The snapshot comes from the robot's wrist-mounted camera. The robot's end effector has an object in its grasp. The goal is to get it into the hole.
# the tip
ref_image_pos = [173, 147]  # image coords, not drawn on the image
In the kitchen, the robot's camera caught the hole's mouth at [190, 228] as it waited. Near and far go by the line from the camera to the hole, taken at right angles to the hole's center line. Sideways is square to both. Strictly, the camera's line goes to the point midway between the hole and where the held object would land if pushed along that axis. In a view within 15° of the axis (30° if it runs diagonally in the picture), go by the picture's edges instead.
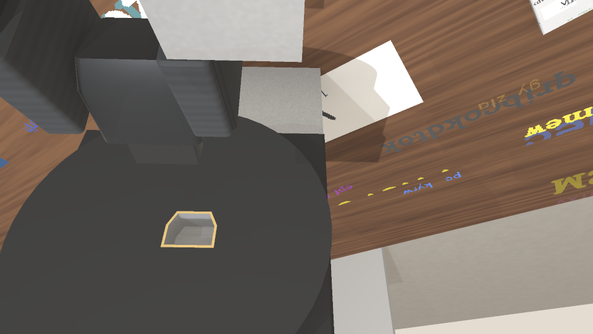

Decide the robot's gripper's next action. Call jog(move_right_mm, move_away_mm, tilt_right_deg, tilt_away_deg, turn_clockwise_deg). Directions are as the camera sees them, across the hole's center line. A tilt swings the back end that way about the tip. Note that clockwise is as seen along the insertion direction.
jog(-4.0, -0.1, -2, -2, 0)
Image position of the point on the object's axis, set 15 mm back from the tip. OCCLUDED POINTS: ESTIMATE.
[154, 96]
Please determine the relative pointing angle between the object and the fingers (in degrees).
17
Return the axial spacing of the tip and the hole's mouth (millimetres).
36.6
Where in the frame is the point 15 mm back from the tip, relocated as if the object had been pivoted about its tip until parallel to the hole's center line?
[153, 99]
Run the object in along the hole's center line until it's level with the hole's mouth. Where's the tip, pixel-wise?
[203, 222]
